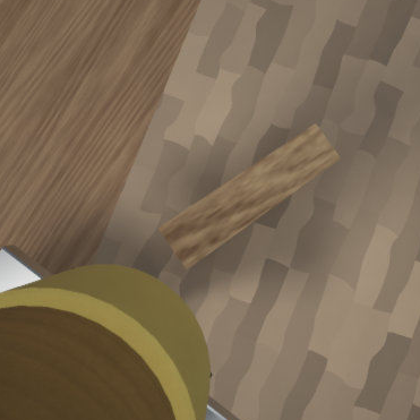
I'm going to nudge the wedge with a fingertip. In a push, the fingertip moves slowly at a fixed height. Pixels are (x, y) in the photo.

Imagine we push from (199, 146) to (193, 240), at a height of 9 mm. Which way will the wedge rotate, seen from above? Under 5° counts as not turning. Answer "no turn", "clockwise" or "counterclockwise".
counterclockwise
